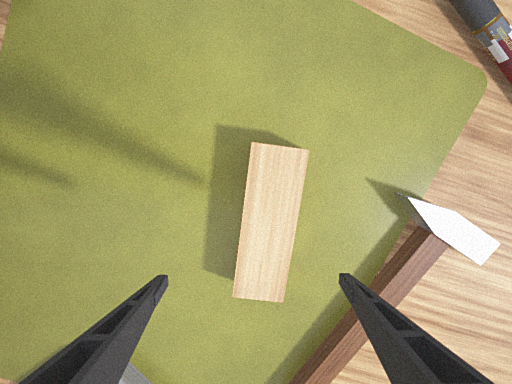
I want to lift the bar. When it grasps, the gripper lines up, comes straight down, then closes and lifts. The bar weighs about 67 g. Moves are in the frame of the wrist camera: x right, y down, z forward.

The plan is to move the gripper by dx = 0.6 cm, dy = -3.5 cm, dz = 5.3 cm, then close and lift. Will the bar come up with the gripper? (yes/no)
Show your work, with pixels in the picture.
Open fingertips: (200, 209) and (323, 208)
Their height above the table: 1.5 cm
Way in: clear.
The fingers overlap it by 0.8 cm from their tips.
Width at the pads: 4.0 cm
Once gripped, the pads press on it about 5° from head-on.
Weight: about 67 g
Center of mass: (267, 223), 1.2 cm horizontally from the middle of where it's gripped
The pads can hold that.
Answer: yes
